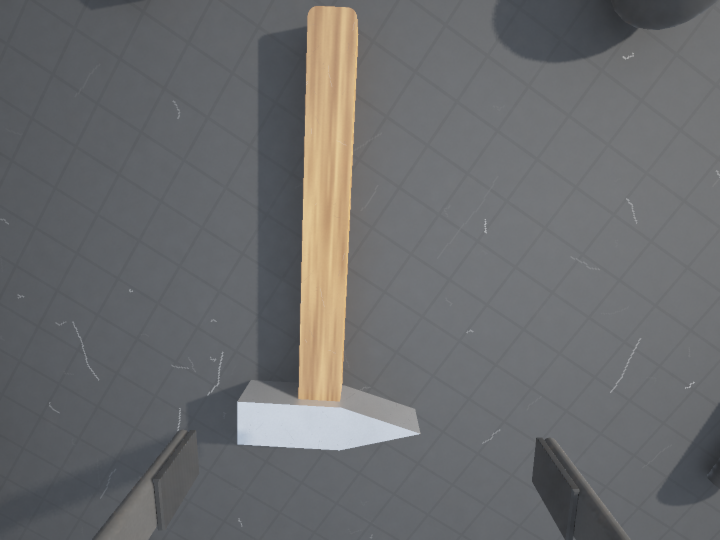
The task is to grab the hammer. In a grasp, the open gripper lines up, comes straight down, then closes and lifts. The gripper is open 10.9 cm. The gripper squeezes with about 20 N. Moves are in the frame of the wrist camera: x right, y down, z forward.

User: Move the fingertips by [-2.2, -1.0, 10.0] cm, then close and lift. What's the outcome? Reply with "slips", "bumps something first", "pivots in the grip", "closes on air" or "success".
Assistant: success

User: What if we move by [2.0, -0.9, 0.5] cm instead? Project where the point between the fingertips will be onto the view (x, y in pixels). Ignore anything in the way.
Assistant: [423, 421]

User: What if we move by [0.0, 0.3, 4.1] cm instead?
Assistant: [363, 416]
